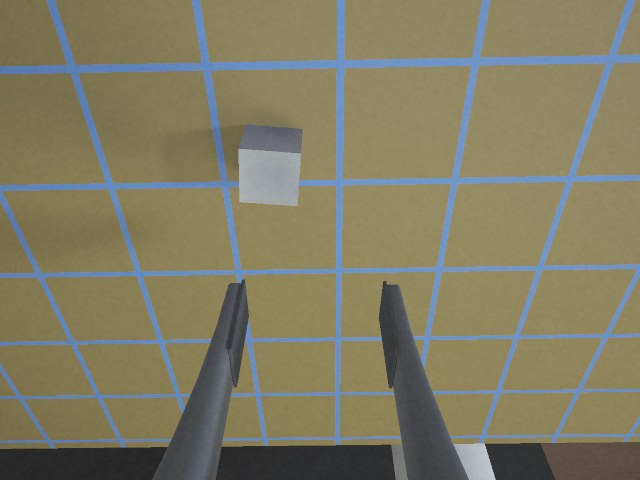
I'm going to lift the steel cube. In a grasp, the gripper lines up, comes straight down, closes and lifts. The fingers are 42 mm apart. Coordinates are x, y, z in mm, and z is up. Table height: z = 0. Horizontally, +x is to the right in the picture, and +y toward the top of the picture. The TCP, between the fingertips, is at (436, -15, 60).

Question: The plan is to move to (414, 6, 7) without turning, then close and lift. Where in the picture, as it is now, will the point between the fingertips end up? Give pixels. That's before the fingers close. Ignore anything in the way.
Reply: (257, 162)

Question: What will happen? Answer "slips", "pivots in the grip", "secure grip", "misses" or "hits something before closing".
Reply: secure grip
